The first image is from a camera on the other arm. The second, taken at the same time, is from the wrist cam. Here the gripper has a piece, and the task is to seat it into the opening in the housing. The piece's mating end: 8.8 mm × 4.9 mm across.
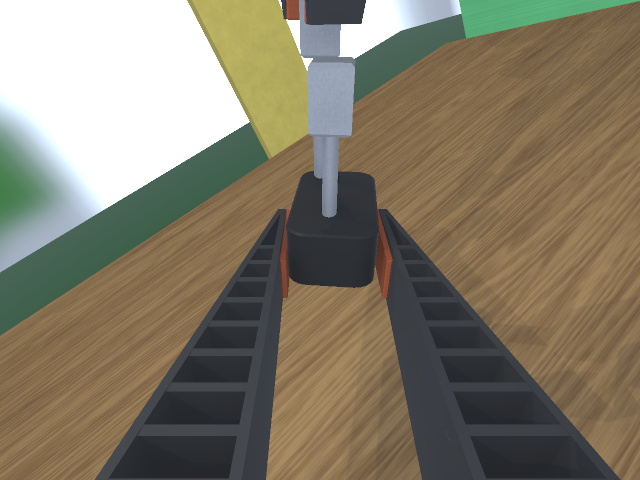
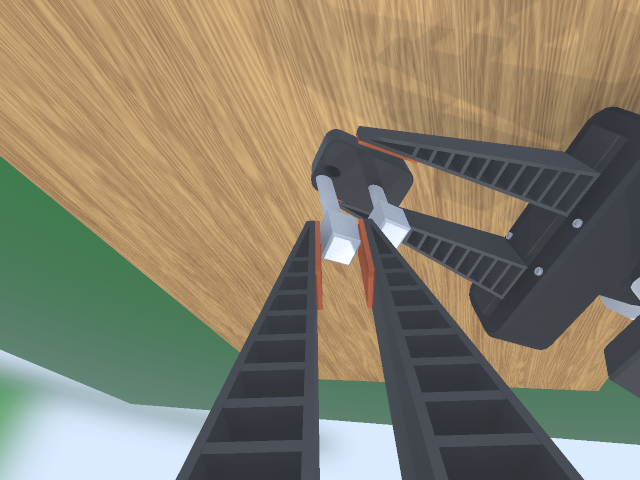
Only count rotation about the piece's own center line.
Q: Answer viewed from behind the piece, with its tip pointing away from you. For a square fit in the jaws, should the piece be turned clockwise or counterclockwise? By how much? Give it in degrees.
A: 24° counterclockwise
